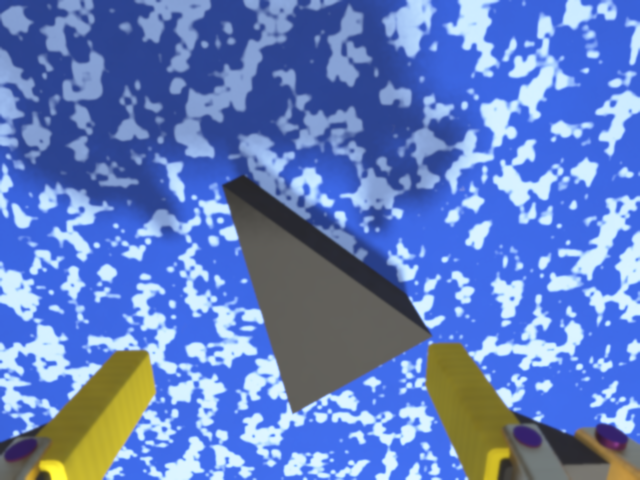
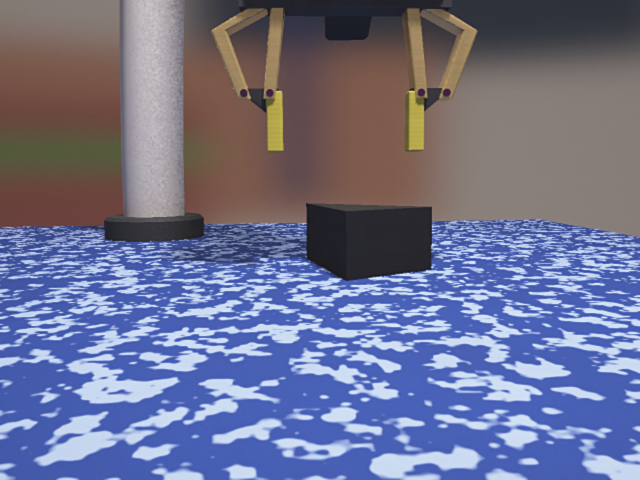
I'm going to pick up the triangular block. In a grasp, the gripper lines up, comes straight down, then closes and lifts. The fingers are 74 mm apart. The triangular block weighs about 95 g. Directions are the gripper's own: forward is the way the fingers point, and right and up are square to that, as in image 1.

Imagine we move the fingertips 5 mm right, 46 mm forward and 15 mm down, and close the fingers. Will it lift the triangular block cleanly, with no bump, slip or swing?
No

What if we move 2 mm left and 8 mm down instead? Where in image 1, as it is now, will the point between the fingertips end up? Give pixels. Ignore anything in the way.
[283, 394]
